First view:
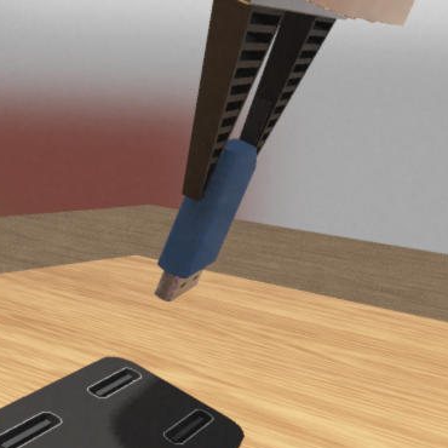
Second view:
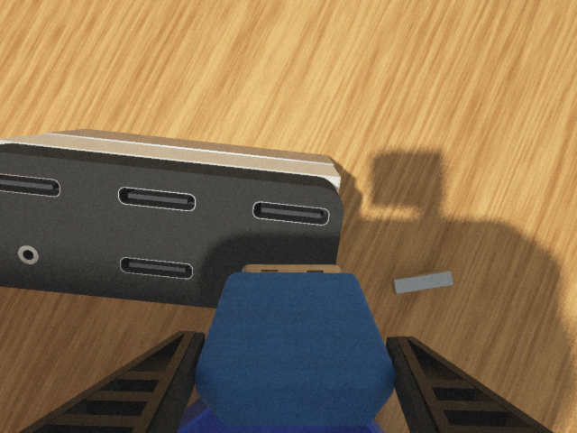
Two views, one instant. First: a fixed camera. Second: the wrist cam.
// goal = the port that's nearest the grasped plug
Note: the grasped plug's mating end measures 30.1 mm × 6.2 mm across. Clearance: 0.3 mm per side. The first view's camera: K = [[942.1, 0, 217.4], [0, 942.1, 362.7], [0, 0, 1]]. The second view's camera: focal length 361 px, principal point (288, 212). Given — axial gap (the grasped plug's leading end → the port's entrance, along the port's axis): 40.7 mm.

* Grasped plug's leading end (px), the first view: (176, 289)
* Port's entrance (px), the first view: (115, 382)
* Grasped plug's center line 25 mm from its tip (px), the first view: (204, 221)
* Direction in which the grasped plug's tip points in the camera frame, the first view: [-0.38, 0.84, 0.37]
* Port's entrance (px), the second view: (291, 213)
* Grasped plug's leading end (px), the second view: (291, 273)
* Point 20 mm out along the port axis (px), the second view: (290, 229)
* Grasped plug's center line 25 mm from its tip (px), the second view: (293, 320)
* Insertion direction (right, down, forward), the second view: [0.01, -0.28, 0.96]
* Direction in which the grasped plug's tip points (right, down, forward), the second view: [-0.01, -0.28, 0.96]
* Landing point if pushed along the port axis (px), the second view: (292, 230)
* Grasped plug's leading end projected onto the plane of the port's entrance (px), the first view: (134, 391)

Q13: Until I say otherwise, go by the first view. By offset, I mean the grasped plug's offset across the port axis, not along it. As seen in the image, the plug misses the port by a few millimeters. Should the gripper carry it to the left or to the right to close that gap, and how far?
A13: To the left, 7.2 mm

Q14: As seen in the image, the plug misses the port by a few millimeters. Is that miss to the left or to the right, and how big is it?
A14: To the right, 7.2 mm

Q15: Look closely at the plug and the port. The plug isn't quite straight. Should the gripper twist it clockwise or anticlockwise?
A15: clockwise

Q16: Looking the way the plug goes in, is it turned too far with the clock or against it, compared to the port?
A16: Against it

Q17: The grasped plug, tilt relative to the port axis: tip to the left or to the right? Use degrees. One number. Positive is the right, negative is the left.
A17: -1

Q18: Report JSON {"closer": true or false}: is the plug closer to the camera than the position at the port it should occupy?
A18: {"closer": true}

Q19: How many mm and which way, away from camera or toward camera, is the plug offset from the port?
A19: 1.1 mm toward the camera.

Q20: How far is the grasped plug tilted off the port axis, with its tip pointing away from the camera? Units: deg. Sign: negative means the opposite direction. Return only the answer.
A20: -1

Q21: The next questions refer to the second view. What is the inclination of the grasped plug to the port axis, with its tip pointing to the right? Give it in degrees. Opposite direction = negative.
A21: -1

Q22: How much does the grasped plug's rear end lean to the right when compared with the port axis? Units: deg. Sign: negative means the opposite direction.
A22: 1
